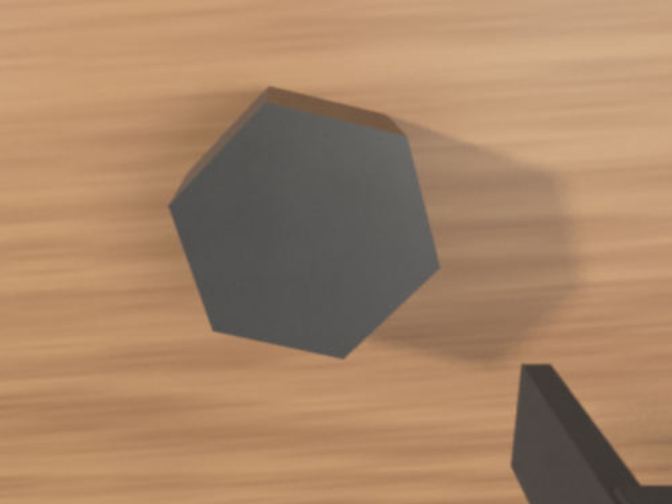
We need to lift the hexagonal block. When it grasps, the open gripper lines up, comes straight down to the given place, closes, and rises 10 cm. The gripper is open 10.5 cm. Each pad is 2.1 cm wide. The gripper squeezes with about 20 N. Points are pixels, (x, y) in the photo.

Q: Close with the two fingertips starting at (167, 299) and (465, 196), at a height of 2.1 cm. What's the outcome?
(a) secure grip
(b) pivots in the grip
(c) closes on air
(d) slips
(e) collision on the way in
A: a
